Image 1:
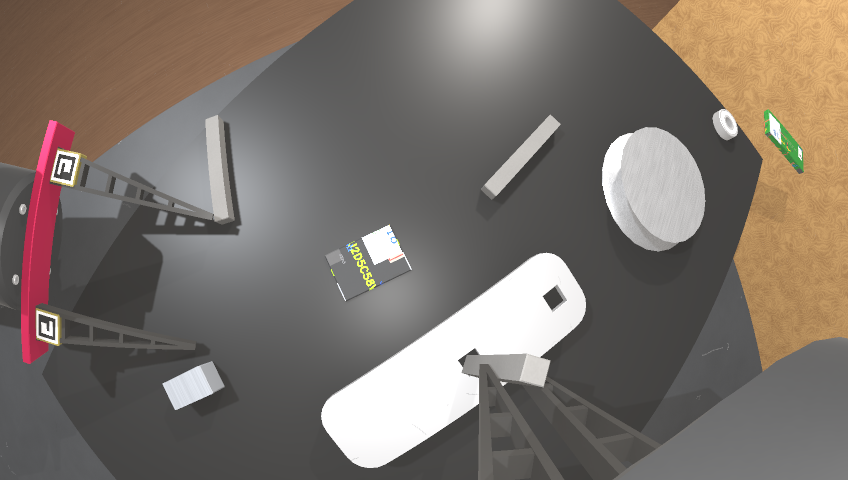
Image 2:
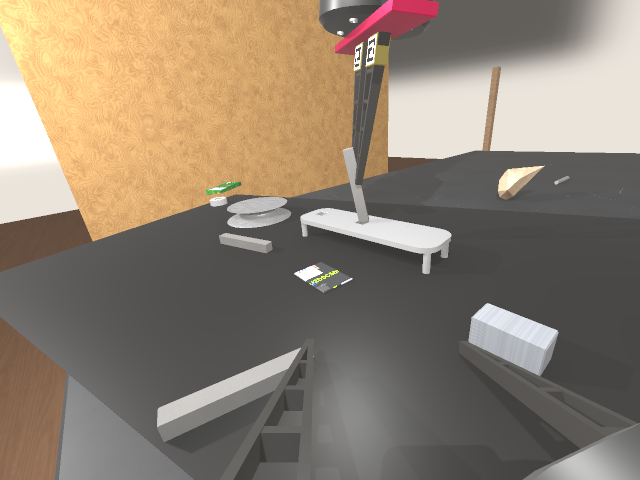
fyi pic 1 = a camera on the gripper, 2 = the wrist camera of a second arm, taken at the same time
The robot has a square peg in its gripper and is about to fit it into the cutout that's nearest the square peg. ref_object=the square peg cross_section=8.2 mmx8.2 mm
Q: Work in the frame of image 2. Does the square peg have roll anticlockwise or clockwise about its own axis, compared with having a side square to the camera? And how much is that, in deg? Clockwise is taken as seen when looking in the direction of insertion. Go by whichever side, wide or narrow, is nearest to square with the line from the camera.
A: Unclear from this view: probably between 38 degrees clockwise and 10 degrees anticlockwise. A closer look or another angle would help.

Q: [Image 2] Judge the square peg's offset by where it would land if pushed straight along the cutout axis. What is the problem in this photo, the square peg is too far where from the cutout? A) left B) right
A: B

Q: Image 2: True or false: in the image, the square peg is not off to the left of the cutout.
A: True

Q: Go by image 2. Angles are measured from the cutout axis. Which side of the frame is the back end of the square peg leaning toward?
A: Left

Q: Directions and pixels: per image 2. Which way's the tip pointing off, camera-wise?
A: Toward the camera.

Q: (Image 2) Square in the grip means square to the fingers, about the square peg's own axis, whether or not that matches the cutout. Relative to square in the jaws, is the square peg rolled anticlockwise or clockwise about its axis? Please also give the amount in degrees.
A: 18 degrees clockwise

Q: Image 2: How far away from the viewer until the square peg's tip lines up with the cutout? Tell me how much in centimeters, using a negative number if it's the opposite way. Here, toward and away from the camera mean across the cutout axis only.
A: -0.04
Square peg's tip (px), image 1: (472,366)
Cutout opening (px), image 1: (472,362)
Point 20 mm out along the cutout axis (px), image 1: (483,371)
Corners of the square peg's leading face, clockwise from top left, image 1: (466,355), (483,360), (478,377), (461,372)
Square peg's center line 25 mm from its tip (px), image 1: (492,368)
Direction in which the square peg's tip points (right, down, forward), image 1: [-0.17, 0.30, 0.94]
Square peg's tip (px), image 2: (364,220)
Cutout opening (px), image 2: (362,222)
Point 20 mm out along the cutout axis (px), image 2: (361,199)
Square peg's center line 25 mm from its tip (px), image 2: (357,192)
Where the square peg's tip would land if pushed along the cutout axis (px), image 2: (364,221)
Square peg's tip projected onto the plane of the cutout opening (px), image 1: (471,366)

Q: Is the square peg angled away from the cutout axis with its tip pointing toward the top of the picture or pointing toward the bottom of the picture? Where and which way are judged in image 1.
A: Down

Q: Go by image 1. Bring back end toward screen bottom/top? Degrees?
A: Toward screen bottom, 9°
